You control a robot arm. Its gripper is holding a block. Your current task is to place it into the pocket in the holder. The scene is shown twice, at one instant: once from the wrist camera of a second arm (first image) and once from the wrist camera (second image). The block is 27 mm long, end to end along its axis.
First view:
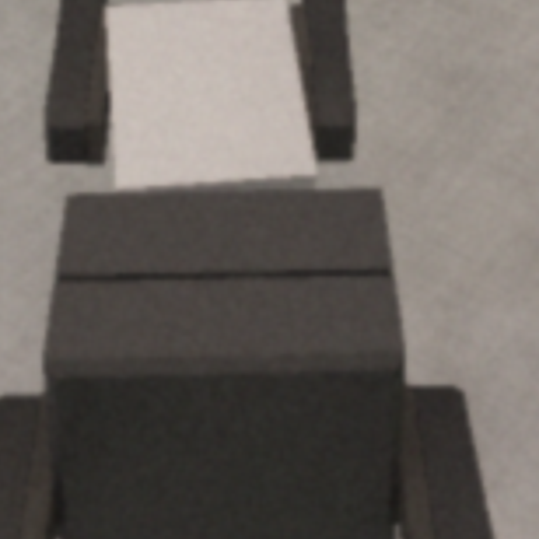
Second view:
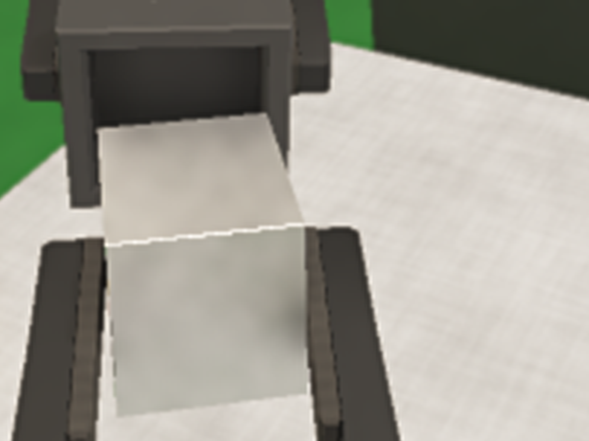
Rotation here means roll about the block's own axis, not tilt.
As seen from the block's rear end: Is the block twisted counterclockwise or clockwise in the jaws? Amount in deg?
1 degree counterclockwise
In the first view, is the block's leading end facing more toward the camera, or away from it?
toward
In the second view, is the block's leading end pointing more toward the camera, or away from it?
away
